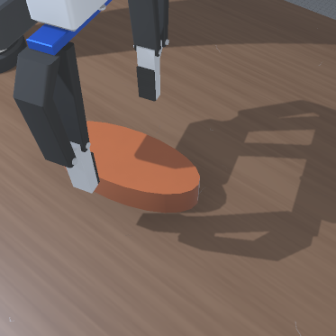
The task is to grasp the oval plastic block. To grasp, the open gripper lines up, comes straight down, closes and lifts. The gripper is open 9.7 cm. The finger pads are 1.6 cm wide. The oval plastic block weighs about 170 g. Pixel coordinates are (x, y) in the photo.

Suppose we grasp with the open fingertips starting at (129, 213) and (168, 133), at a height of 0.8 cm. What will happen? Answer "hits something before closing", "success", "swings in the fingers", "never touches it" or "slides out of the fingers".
success
